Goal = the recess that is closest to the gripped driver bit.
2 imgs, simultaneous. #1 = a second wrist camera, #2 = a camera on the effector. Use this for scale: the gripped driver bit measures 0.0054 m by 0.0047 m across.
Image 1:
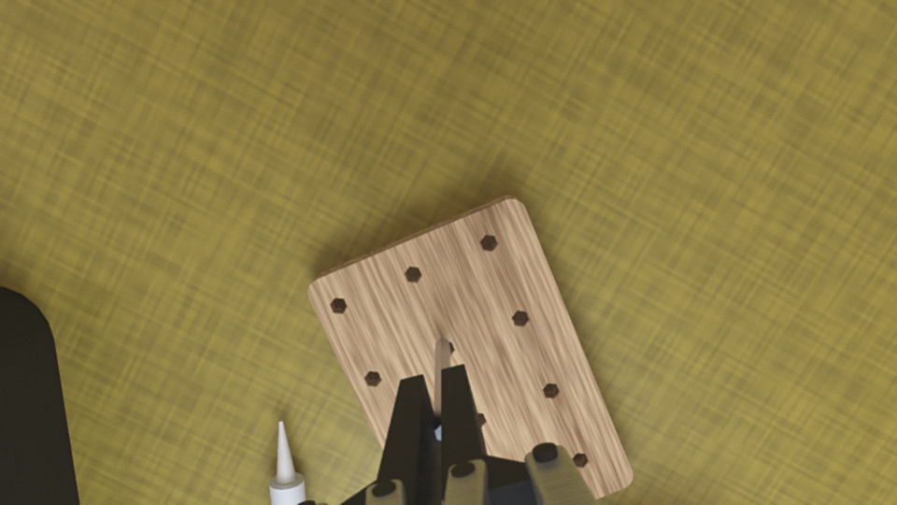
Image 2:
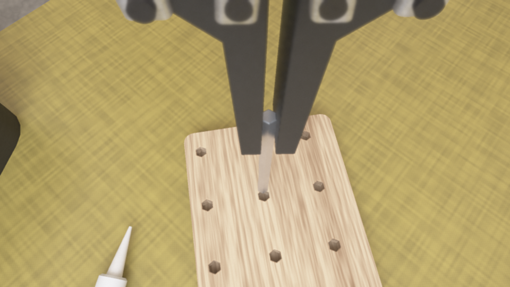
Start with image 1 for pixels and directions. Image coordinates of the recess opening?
[446, 348]

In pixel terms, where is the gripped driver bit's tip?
[442, 344]

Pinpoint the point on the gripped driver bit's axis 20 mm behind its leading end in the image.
[443, 364]

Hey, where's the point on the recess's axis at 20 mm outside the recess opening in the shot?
[446, 369]

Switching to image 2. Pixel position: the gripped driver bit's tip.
[262, 188]

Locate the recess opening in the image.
[263, 195]

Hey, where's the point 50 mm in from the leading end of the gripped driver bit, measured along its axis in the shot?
[266, 144]

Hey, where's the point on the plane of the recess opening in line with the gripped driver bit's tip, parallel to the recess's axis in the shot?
[262, 190]

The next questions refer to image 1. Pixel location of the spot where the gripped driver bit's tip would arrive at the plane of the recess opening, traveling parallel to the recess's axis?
[442, 342]

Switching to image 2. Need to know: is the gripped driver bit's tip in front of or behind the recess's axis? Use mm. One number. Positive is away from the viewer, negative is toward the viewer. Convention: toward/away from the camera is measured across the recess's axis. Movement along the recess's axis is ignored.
2.6

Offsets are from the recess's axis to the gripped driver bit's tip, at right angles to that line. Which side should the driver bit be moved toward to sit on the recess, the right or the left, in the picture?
right

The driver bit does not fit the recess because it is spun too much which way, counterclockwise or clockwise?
clockwise

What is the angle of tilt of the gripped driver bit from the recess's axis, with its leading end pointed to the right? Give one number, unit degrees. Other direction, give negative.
0
